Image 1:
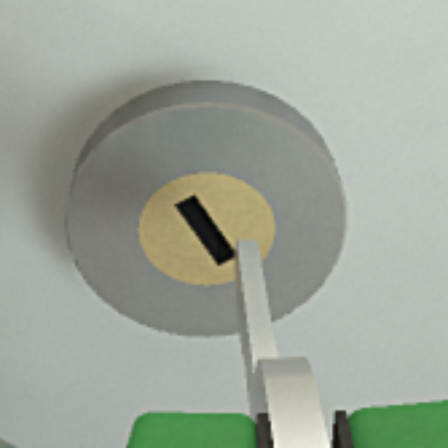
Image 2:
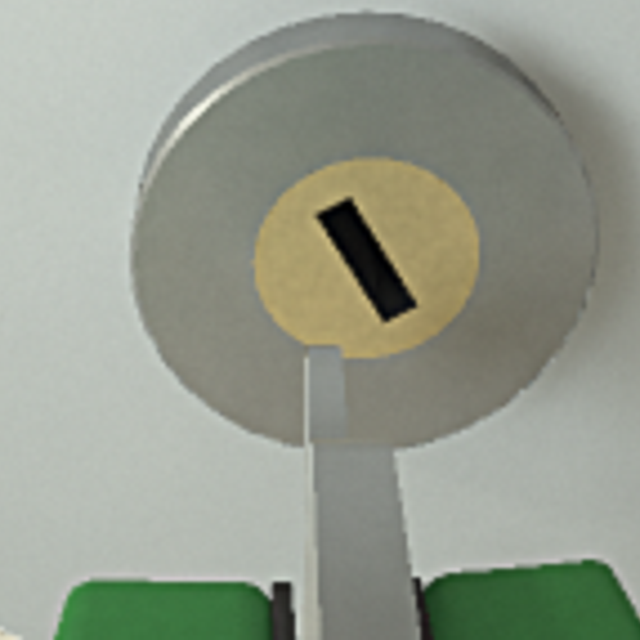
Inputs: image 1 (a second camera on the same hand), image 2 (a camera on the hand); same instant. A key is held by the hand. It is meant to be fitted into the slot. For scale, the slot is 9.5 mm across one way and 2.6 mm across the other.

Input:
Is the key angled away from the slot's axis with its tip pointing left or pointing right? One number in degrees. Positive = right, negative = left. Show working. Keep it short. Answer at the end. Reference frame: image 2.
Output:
Tip at (320, 363)
20 mm back along its center line: (331, 548)
If it were straight, that would be at (337, 551)
The difference has a component of 5.4 px left
At about 21.51 px/mm, that's 5.4 / 21.51 = 0.3 mm
Its back end leans asin(0.3 / 20) = 1° that way, so its tip points right
Answer: +1

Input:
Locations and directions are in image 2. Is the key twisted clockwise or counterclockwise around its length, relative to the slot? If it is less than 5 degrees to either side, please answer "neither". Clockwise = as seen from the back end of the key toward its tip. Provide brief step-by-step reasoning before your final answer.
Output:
Across its tip, its midline runs from (304, 363) to (336, 363)
Matched to the slot, that would run from (306, 370) to (334, 356)
So it's rolled about 30° clockwise
Answer: clockwise

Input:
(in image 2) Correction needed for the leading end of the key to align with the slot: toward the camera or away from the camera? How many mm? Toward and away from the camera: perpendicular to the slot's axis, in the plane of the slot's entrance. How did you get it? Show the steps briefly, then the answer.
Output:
Image 2: tip at (320, 363), slot at (367, 261)
Image 1: tip at (244, 260), slot at (206, 231)
Let g be the gap along the axis, d the offset away from image 2's camera, and s the offset to the right in image 2
s ≈ -3.7 mm
In image 2 it looks 5.7 mm out along the axis: 0.42 g + 0.91 d + 0.04 s = 5.7
In image 1 it looks 3.2 mm out along the axis: 0.52 g - 0.85 d + 0.09 s = 3.2
Solving: g = 9.9 mm, d = 1.9 mm
Answer: toward, 1.9 mm

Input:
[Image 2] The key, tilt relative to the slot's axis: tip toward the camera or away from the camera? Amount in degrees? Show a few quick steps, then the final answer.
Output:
Tip at (320, 363)
20 mm back along its center line: (331, 548)
If it were straight, that would be at (337, 551)
The difference has a component of 4.1 px toward the camera
At about 16.17 px/mm, that's 4.1 / 16.17 = 0.3 mm
Its back end leans asin(0.3 / 20) = 1° that way, so its tip points away from the camera
Answer: away, 1 degree
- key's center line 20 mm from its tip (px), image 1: (262, 393)
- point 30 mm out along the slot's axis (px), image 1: (215, 414)
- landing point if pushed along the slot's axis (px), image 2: (314, 294)
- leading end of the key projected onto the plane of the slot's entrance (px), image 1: (238, 211)

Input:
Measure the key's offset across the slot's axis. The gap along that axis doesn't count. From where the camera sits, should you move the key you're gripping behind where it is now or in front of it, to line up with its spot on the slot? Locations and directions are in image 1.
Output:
Behind

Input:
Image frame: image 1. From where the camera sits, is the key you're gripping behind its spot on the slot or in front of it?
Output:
In front
